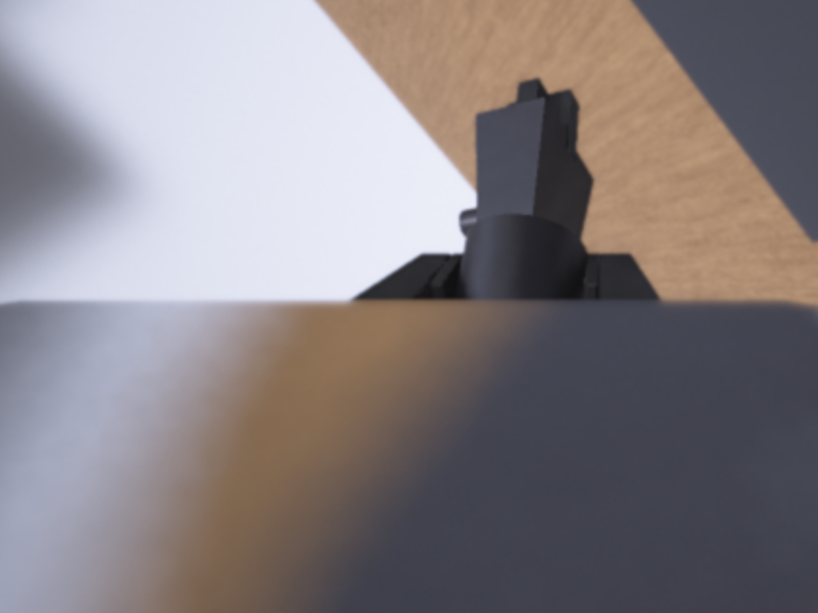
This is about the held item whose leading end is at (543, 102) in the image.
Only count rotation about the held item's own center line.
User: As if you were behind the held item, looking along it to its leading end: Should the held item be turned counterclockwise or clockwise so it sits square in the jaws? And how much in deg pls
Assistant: clockwise, 20°
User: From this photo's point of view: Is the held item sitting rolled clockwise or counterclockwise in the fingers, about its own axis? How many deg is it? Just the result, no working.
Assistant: counterclockwise, 20°
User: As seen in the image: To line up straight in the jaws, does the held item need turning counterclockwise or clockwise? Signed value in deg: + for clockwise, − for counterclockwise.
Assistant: 20
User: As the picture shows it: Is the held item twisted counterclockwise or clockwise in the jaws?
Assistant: counterclockwise
